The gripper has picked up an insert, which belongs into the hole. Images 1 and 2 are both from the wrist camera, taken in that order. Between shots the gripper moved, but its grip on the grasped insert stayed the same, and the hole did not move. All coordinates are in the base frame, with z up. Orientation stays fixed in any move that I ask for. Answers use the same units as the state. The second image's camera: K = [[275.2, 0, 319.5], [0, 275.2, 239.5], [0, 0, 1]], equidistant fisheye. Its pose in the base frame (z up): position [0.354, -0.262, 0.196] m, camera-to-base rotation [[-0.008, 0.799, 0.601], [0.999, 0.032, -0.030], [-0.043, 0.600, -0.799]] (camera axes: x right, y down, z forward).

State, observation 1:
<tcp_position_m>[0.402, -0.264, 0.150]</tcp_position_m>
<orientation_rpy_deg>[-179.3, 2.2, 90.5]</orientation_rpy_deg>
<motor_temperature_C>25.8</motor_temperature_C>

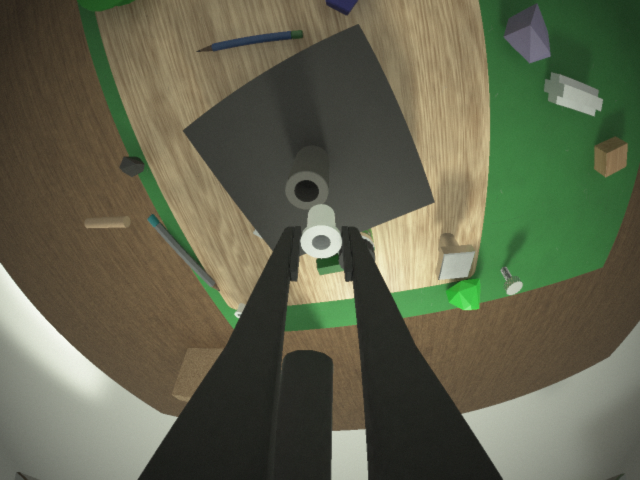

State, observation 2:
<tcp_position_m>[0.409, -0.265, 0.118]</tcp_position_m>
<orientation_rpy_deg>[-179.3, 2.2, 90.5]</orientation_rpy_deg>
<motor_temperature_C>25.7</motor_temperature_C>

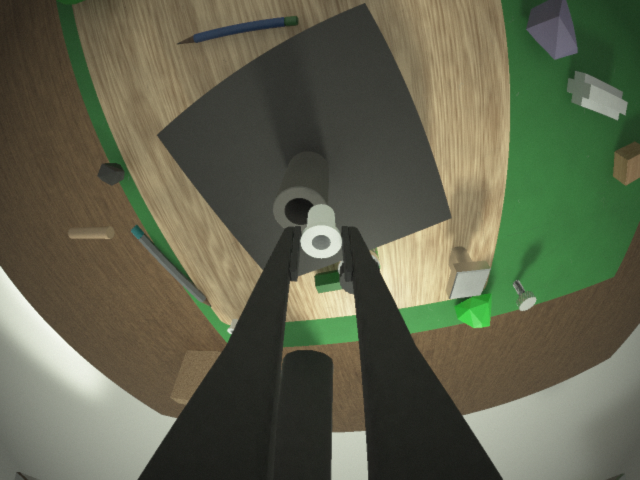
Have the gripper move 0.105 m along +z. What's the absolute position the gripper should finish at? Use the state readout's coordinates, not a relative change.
[0.409, -0.265, 0.223]
